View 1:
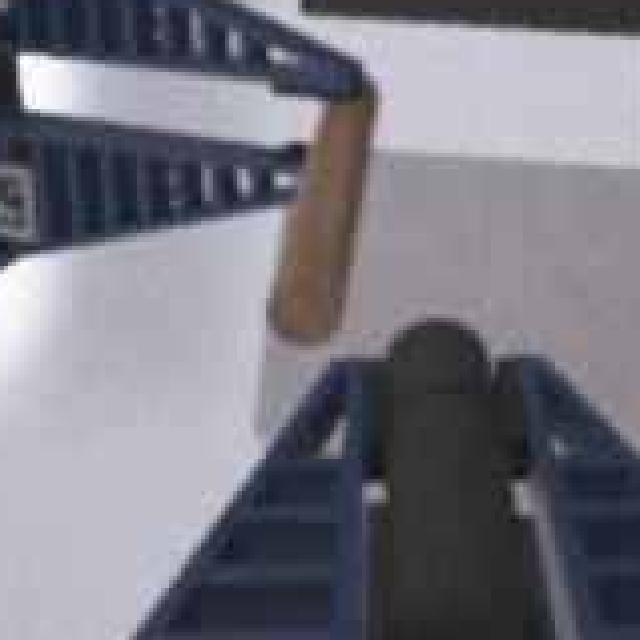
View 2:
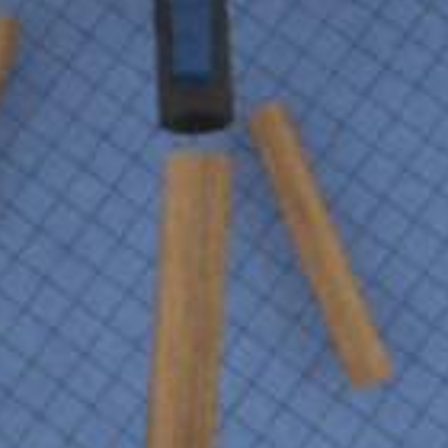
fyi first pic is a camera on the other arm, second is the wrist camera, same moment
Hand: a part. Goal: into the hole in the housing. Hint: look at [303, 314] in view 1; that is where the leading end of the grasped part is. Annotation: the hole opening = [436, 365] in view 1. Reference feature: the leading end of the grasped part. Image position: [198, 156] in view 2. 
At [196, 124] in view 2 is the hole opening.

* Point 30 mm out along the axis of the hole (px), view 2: [204, 281]
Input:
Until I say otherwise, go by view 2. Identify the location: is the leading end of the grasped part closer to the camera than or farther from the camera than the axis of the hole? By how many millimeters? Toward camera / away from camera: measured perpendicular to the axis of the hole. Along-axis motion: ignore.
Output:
18 mm closer
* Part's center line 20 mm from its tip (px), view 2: [189, 276]
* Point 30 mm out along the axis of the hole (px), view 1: [426, 263]
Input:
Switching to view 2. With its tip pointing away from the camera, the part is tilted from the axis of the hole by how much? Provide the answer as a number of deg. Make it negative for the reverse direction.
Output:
-4.2
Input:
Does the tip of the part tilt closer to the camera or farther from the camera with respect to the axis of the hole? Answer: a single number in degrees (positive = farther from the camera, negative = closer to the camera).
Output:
-4.2
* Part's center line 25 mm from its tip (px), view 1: [324, 224]
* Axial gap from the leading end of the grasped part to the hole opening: 12 mm
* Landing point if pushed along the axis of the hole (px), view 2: [194, 90]
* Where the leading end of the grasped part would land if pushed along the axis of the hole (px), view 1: [298, 358]
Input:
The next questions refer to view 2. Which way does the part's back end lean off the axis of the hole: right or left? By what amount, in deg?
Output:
6.6° left
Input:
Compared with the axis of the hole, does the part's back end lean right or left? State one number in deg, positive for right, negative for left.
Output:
-6.6
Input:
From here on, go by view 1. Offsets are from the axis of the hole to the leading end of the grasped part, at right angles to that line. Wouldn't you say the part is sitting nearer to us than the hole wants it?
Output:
Yes
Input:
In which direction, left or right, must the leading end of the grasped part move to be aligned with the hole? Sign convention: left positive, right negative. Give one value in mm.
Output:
-18
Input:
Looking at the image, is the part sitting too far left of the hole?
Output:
Yes
